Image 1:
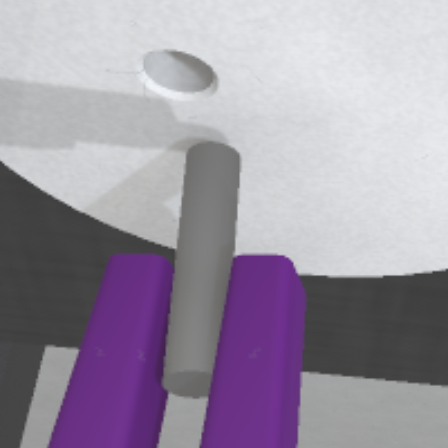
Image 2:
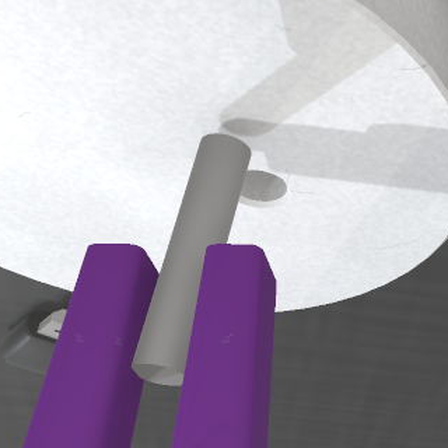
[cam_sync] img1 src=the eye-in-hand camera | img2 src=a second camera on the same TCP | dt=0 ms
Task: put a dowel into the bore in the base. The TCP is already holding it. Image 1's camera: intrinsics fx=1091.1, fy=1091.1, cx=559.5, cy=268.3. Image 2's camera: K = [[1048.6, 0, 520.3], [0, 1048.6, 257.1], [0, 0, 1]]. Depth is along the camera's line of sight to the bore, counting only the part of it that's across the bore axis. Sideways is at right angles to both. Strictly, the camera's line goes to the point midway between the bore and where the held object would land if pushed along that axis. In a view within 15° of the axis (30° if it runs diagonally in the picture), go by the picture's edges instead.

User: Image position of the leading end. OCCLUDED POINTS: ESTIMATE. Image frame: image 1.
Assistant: (213, 158)
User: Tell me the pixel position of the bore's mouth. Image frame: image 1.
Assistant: (177, 76)
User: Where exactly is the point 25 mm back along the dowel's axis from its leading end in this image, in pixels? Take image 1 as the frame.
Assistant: (196, 356)
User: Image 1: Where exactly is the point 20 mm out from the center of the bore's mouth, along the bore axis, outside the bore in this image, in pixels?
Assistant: (140, 243)
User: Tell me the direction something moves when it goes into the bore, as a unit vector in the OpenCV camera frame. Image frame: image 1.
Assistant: [0.00, -0.87, 0.49]
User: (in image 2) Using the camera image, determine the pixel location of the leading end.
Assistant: (226, 148)
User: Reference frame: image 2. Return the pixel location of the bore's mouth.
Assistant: (258, 189)
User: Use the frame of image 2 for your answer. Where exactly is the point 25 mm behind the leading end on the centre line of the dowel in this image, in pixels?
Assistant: (167, 346)
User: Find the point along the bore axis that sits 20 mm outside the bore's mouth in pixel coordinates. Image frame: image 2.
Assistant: (234, 330)
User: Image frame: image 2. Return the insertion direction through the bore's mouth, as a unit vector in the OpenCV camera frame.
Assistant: [0.00, -0.85, 0.53]
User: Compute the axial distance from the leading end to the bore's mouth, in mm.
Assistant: 2.3 mm
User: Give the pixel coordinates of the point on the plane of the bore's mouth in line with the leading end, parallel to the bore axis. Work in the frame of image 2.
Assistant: (229, 132)
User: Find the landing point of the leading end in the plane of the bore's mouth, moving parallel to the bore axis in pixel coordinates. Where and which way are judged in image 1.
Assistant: (217, 141)
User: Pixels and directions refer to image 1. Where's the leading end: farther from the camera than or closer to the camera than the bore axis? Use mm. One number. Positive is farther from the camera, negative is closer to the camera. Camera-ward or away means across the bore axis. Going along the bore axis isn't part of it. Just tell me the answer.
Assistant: 10.2
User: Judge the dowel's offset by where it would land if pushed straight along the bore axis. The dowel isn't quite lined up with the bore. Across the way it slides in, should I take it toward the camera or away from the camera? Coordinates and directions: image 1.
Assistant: toward
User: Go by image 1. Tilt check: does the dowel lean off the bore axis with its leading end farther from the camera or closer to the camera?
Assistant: farther
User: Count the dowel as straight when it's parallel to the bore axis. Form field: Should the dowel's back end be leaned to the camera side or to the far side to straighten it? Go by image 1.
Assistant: The back end should be leaned 6° to the far side.
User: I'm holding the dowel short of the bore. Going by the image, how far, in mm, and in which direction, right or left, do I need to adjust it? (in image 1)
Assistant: 5.3 mm, left
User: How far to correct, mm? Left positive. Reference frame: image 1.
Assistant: 5.3 mm
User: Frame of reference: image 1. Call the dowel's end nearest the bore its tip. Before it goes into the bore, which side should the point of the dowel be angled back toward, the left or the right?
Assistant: It should be angled back toward the right.
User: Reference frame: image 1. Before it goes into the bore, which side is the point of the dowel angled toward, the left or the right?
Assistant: It's angled toward the left.
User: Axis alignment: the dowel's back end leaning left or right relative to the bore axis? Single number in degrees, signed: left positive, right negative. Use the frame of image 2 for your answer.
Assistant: 5
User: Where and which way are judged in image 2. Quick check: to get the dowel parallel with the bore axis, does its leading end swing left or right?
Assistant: left
